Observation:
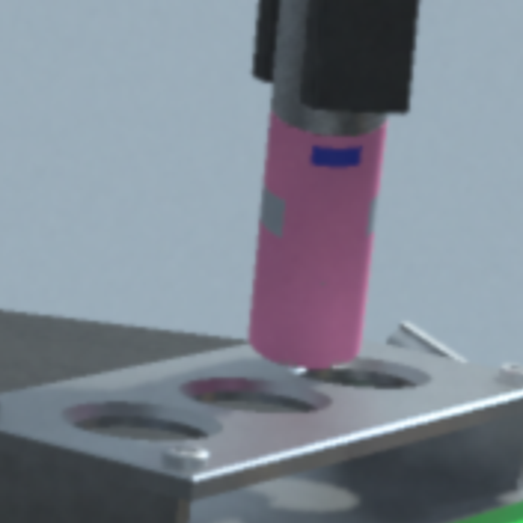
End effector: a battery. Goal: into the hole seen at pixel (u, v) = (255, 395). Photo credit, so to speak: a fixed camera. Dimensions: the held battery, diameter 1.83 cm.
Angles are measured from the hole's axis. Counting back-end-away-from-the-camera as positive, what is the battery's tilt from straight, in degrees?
-17 degrees

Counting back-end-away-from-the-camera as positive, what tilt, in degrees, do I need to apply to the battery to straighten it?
17 degrees

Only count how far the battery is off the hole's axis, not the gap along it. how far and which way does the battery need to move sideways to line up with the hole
7 mm left

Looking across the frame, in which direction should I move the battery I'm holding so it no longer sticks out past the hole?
To the left.

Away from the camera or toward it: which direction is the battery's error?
Away from the camera.

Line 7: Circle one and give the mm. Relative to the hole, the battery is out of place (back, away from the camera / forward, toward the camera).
Back, away from the camera, 25 mm

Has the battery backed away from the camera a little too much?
Yes
